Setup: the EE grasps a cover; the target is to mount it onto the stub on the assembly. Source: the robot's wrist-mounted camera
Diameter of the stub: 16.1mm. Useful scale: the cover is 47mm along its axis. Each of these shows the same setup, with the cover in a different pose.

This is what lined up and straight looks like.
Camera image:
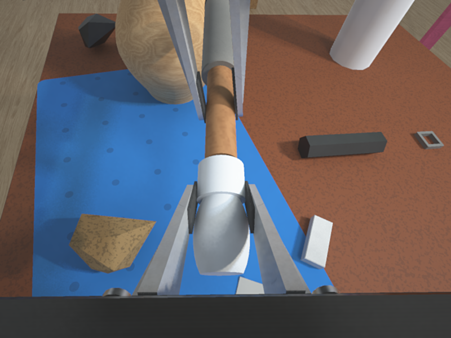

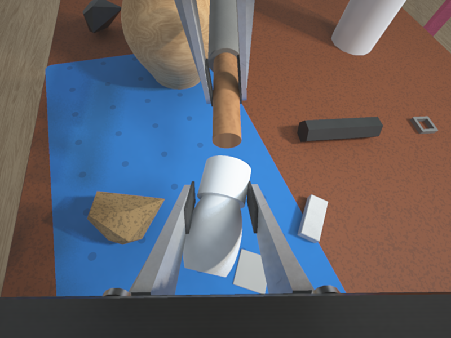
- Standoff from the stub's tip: 20 mm

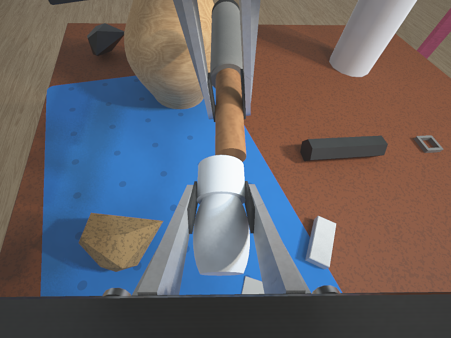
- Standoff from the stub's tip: 8 mm

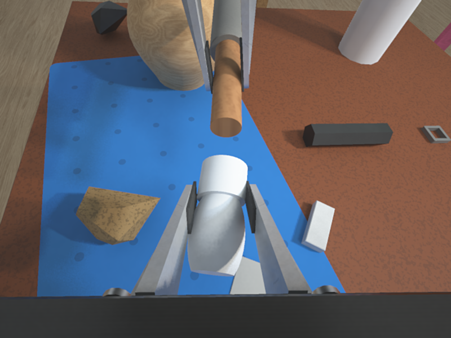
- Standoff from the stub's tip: 19 mm

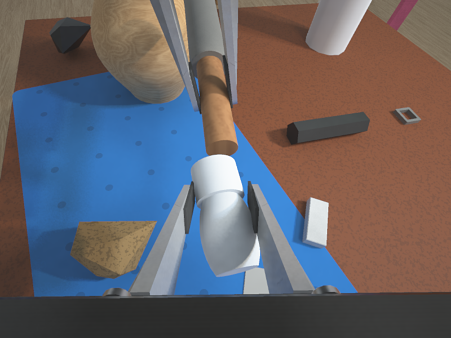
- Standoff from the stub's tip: 8 mm

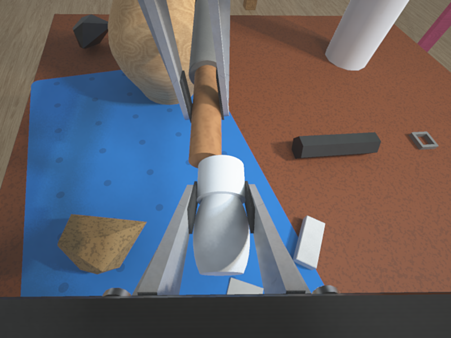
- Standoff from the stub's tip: 3 mm

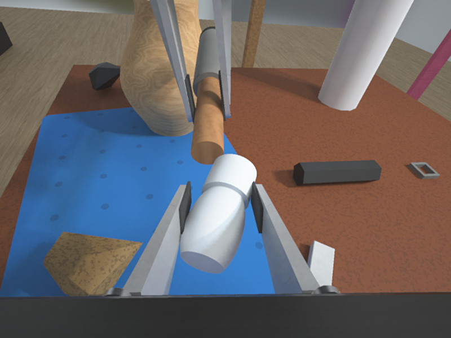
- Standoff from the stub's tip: 4 mm

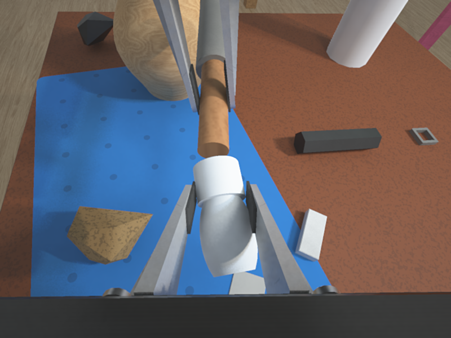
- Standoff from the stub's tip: 10 mm
